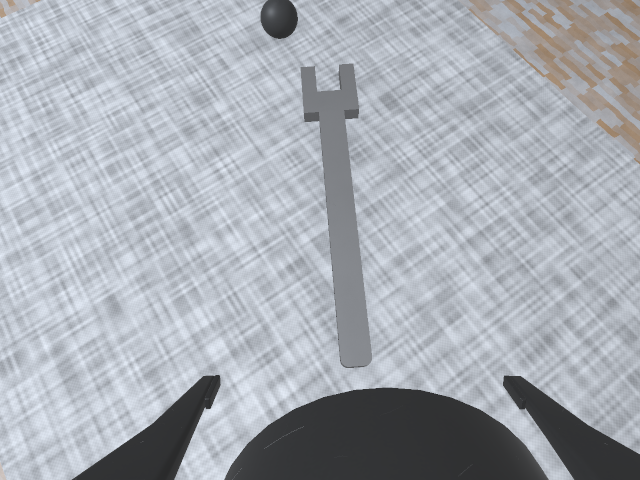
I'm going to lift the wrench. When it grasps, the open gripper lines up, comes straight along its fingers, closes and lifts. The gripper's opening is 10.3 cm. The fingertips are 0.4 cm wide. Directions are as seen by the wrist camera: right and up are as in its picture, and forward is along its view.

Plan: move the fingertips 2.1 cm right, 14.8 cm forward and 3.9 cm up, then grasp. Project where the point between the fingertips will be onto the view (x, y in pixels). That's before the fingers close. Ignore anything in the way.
(370, 256)

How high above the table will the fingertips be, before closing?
0.8 cm

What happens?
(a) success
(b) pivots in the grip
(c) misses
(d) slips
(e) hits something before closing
b
